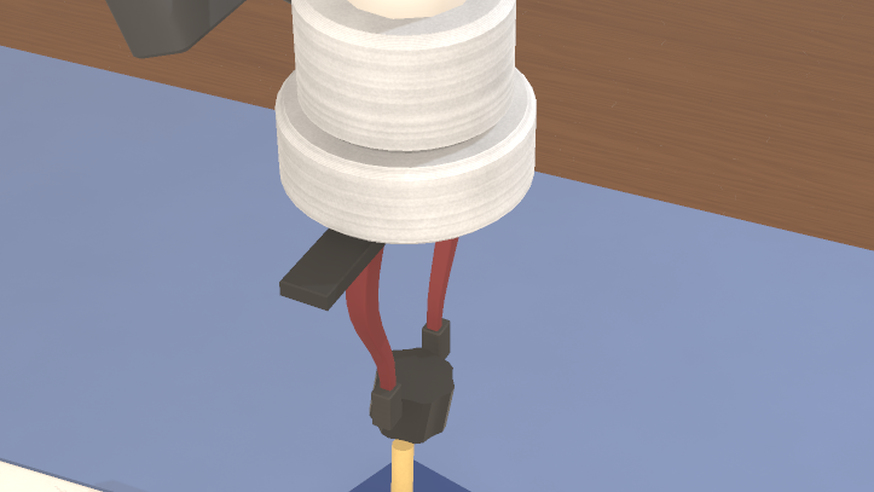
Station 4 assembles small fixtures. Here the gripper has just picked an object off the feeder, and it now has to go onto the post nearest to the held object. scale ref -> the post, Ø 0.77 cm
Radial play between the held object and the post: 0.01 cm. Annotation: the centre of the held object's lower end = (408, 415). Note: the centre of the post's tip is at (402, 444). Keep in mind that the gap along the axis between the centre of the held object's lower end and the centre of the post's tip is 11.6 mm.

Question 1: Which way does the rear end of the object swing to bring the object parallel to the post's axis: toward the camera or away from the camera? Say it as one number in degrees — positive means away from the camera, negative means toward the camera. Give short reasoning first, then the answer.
Bottom at (408, 415)
20 mm back along its center line: (416, 374)
If it were straight, that would be at (409, 368)
The difference has a component of 5.4 px toward the camera
At about 1.72 px/mm, that's 5.4 / 1.72 = 3.1 mm
Its rear end leans asin(3.1 / 20) = 9° that way, so its bottom points away from the camera
=> 9
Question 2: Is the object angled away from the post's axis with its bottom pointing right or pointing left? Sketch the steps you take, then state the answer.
Bottom at (408, 415)
20 mm back along its center line: (416, 374)
If it were straight, that would be at (409, 368)
The difference has a component of 7.4 px right
At about 2.94 px/mm, that's 7.4 / 2.94 = 2.5 mm
Its rear end leans asin(2.5 / 20) = 7° that way, so its bottom points left
=> Left
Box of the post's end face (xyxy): [392, 437, 413, 450]
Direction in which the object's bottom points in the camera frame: [-0.20, 0.75, 0.63]
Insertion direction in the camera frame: [-0.07, 0.85, 0.52]
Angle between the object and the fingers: 9 degrees
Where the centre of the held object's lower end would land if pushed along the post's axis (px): (407, 441)
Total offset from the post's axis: 2.0 mm
